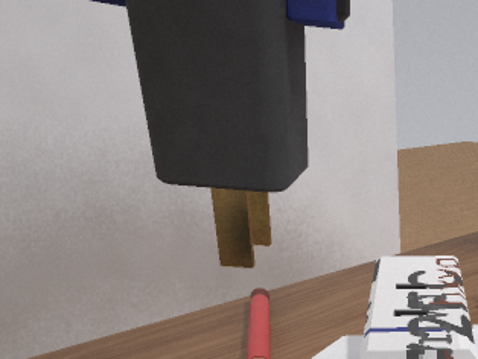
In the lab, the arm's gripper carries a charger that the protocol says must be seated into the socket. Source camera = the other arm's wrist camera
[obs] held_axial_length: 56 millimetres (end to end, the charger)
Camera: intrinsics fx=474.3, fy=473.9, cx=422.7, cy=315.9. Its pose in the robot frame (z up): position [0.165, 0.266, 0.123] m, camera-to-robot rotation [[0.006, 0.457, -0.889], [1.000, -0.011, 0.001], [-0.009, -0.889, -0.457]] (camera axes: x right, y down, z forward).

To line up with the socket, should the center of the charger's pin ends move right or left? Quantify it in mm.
right, 34.1 mm

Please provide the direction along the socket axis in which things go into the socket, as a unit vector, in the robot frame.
[-0.06, 0.00, -1.00]

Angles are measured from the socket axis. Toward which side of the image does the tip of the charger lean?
Left

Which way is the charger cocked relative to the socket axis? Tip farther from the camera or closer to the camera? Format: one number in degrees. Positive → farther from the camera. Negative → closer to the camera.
-1

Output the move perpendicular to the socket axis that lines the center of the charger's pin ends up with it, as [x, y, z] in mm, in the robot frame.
[-3.6, 34.1, 0.1]

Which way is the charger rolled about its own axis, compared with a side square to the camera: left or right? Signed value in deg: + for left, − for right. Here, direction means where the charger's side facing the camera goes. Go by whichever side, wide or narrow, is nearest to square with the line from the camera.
19

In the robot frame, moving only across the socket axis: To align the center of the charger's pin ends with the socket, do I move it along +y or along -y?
+y

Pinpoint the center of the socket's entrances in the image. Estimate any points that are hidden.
x=411, y=298

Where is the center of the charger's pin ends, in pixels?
x=247, y=255

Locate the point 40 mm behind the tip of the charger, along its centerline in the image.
x=227, y=35

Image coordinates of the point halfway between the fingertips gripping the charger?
x=226, y=15

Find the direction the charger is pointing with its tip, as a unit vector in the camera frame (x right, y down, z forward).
[-0.09, 0.88, 0.48]

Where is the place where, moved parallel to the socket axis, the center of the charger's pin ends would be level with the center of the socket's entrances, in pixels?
x=258, y=307

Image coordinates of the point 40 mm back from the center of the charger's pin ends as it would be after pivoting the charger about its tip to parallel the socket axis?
x=201, y=34
